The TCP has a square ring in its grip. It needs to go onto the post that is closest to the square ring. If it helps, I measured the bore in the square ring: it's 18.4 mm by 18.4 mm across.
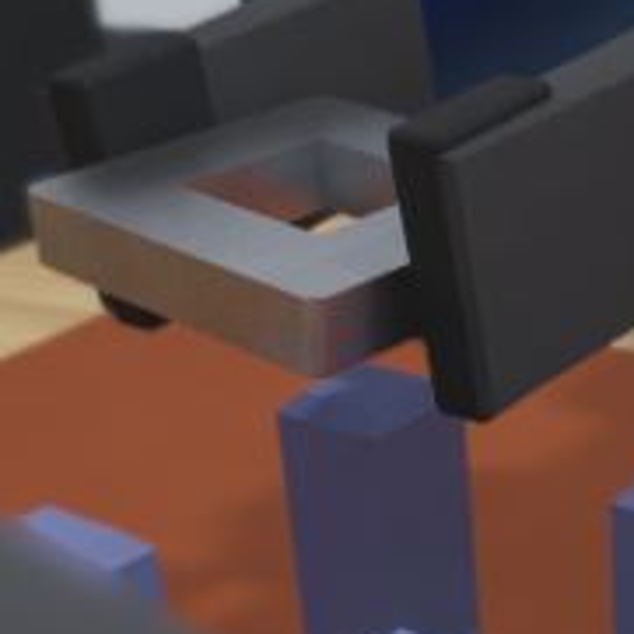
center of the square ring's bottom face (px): (323, 257)
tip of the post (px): (368, 385)
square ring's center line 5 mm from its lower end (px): (320, 207)
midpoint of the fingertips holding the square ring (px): (253, 244)
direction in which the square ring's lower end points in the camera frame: [-0.02, 0.82, 0.57]
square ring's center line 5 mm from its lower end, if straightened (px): (318, 206)
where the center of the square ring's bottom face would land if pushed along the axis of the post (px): (339, 397)
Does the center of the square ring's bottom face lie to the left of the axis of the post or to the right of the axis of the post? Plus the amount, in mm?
3.0 mm left
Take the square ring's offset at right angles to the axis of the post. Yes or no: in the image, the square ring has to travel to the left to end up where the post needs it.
No
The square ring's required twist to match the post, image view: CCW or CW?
CCW
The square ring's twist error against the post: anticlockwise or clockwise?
The twist error is clockwise.
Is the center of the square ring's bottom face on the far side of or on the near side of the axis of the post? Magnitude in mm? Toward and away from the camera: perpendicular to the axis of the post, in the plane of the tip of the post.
2.7 mm to the near side
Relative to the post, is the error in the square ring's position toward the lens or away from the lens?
Toward the lens
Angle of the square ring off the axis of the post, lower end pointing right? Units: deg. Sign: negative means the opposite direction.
-3
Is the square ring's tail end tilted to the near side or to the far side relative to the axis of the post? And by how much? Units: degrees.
5° to the near side
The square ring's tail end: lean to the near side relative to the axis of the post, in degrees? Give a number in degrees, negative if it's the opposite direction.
+5
